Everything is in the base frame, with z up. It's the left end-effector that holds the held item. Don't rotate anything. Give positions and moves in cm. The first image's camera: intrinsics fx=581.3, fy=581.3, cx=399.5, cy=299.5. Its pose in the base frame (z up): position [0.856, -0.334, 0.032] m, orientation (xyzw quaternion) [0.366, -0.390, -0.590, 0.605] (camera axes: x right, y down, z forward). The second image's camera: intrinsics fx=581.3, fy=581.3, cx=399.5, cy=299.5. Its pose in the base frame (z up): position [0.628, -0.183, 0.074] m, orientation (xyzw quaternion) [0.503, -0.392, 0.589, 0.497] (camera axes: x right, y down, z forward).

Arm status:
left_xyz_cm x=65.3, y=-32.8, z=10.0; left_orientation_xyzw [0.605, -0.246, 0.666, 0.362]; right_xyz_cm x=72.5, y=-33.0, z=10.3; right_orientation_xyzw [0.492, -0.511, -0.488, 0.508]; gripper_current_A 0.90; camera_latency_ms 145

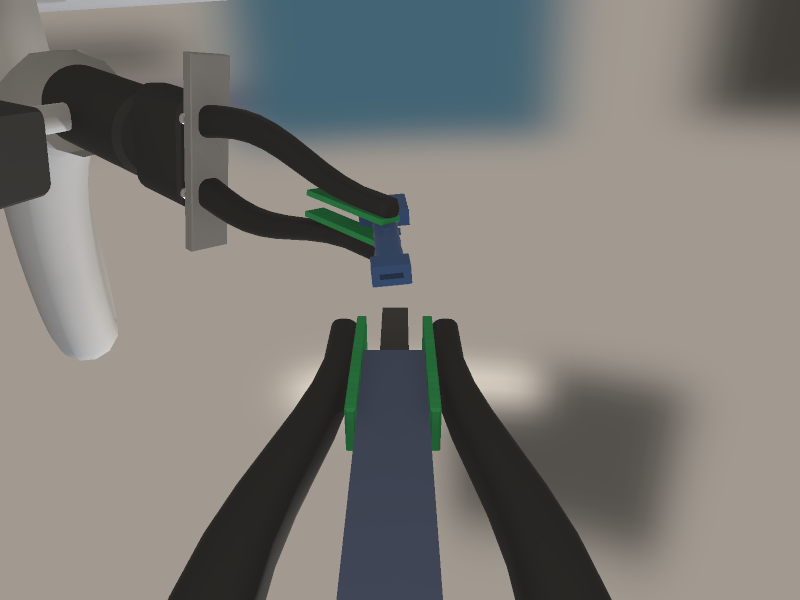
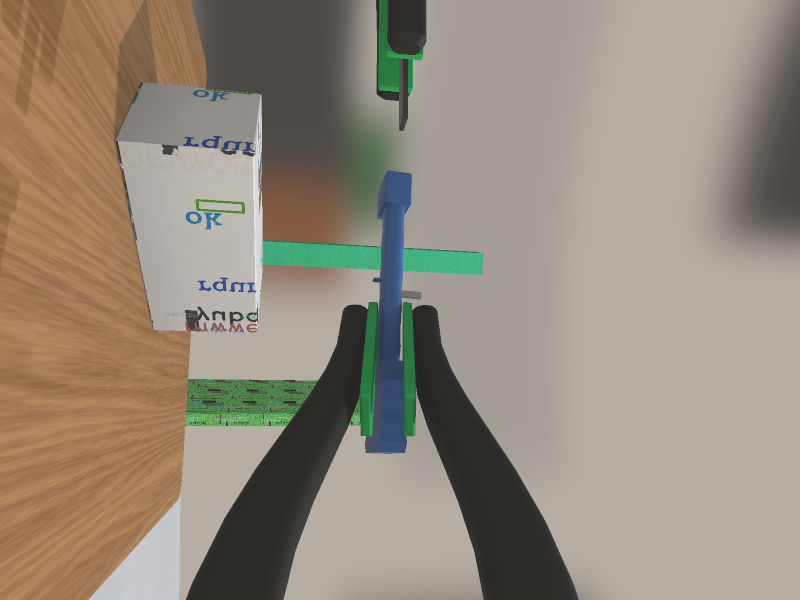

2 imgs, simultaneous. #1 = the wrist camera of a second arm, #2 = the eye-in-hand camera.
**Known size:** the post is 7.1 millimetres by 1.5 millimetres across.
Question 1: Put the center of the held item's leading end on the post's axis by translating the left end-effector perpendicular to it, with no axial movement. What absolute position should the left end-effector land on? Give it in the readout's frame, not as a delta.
x=65.3, y=-32.9, z=10.3

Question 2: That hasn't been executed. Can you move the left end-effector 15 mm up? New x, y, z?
x=65.3, y=-32.8, z=11.5

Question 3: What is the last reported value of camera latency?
145 ms
